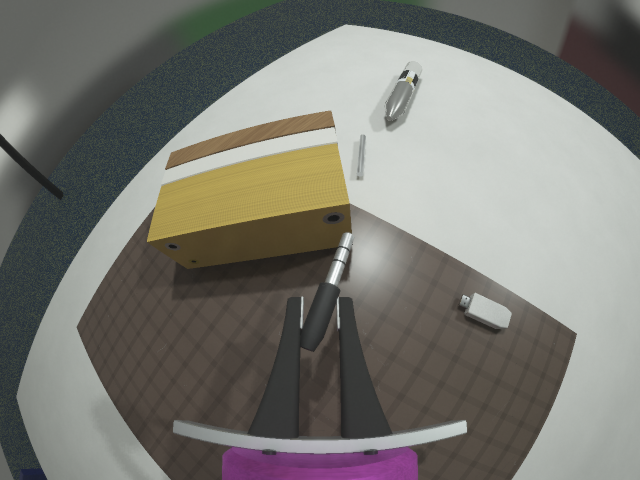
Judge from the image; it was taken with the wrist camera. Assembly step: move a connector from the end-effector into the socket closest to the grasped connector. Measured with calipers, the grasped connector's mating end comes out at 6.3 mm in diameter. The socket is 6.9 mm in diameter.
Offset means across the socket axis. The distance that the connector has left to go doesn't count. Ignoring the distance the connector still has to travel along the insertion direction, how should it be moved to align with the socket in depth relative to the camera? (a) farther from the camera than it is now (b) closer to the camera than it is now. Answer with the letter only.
a
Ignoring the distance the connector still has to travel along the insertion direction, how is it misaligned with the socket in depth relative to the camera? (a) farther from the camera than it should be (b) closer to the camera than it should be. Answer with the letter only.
b
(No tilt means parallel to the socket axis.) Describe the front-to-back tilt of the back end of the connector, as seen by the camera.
Leaning toward the camera
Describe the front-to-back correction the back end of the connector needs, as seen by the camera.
Leaning away from the camera
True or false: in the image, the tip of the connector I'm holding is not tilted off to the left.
True
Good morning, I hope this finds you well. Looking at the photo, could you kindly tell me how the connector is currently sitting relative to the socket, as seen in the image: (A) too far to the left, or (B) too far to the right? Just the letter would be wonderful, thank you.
B
